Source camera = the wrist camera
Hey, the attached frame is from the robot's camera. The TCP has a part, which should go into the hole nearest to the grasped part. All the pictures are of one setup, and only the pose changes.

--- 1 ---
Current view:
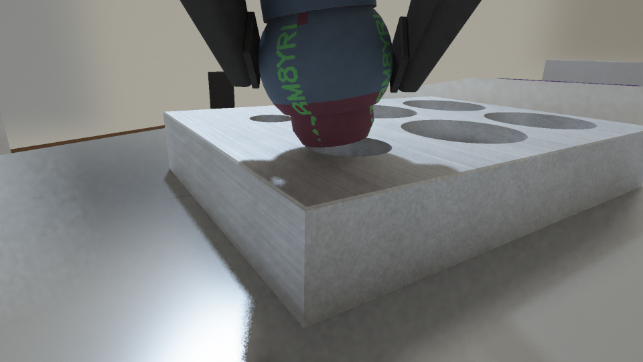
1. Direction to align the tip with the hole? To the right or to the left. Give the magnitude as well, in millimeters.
right, 4.4 mm
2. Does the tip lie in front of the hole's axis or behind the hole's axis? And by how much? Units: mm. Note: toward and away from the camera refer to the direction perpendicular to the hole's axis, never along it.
in front, 6.2 mm
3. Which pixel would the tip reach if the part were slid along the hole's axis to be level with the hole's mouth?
[334, 149]

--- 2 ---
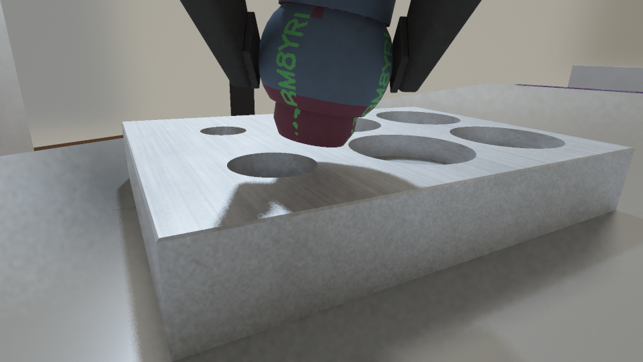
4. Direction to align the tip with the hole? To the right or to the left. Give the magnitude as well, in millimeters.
left, 12.1 mm
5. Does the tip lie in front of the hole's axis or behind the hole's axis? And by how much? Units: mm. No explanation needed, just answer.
in front, 1.2 mm
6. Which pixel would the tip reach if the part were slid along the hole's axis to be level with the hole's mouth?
[311, 165]

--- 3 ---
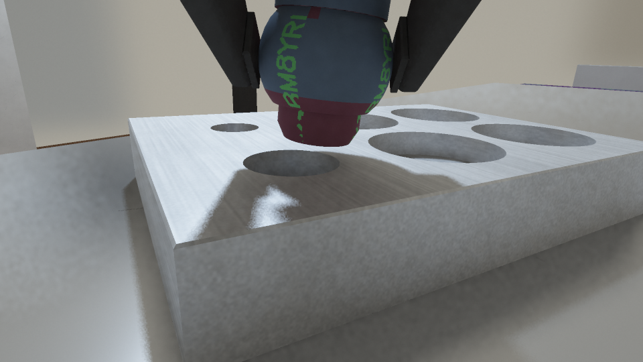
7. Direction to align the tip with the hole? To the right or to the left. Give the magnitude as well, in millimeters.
left, 7.4 mm
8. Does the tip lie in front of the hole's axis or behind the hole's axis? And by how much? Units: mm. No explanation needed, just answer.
behind, 7.0 mm
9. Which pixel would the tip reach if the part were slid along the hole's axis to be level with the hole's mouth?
[316, 155]

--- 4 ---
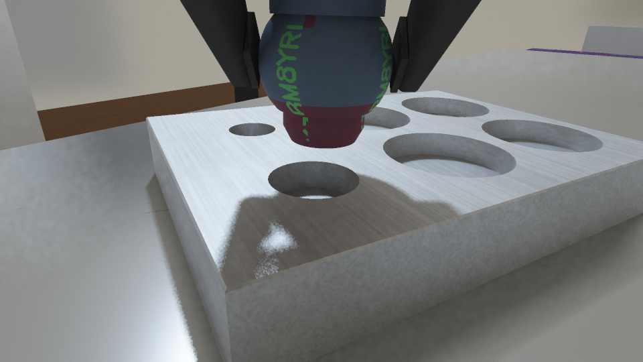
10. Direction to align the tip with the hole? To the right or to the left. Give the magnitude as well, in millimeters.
left, 2.6 mm
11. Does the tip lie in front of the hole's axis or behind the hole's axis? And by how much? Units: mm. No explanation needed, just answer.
behind, 5.9 mm
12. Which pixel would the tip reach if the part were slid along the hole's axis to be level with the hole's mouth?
[322, 170]

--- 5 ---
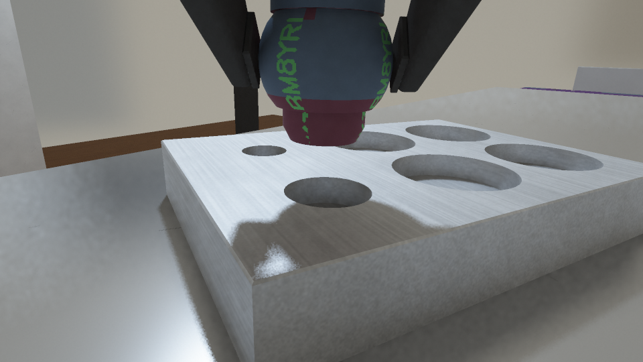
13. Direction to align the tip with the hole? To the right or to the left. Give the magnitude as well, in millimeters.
right, 2.1 mm
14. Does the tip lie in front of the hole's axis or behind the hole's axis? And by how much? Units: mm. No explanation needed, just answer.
behind, 0.1 mm
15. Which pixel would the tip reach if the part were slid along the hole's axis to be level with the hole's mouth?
[321, 190]

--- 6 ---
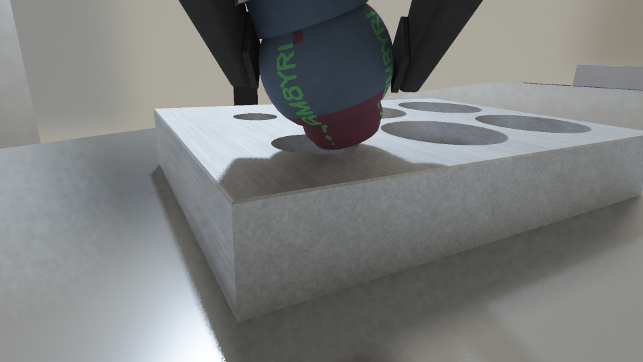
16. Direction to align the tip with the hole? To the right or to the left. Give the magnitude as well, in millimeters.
left, 10.3 mm
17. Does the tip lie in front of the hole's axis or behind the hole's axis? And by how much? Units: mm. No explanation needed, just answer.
in front, 2.3 mm
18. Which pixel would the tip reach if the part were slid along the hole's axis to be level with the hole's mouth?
[346, 146]
